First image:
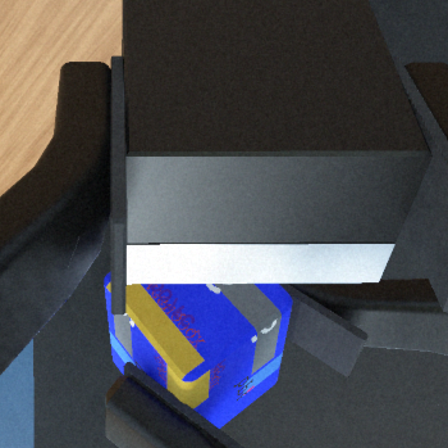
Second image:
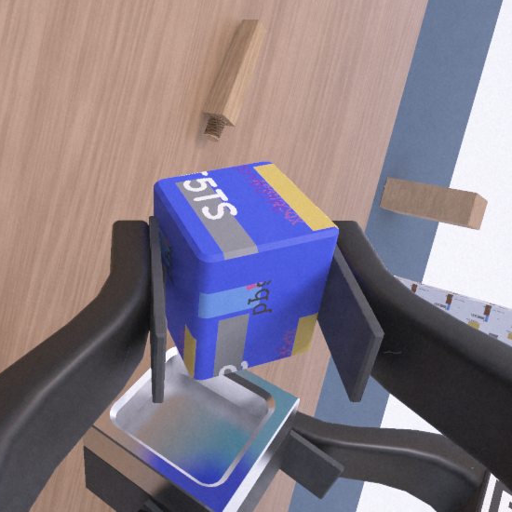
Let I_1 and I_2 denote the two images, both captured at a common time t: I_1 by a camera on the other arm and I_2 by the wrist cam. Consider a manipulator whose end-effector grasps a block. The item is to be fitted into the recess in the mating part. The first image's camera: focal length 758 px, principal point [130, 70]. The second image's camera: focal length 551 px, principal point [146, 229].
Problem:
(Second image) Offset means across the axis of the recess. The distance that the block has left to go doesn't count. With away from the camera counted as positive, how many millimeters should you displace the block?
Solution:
-3.0 mm
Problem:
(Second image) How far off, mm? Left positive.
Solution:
-5.2 mm
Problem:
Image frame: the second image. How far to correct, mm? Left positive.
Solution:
5.2 mm
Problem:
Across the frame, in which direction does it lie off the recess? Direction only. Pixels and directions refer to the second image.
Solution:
right
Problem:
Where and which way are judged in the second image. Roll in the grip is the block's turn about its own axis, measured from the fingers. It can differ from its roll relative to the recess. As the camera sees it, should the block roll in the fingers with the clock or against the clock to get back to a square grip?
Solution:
with the clock
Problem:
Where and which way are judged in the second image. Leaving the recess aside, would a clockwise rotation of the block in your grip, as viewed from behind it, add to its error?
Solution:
No
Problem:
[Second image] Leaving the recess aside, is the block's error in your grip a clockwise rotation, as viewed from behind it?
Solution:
No
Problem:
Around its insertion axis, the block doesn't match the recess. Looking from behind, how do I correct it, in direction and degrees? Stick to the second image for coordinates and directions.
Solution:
Counter-clockwise by 34.8°
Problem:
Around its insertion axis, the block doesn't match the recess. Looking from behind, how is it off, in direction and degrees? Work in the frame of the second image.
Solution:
Clockwise by 34.8°
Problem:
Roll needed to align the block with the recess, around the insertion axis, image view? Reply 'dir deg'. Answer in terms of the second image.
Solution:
ccw 34.8
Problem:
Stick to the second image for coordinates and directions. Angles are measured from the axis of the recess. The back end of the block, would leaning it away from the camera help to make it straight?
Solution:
Yes
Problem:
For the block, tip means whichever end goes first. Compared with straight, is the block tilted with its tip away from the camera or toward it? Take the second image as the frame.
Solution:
It's tilted with its tip away from the camera.
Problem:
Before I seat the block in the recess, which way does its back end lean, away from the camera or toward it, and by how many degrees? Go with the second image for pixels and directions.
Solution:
Toward the camera, by 2.9 degrees.
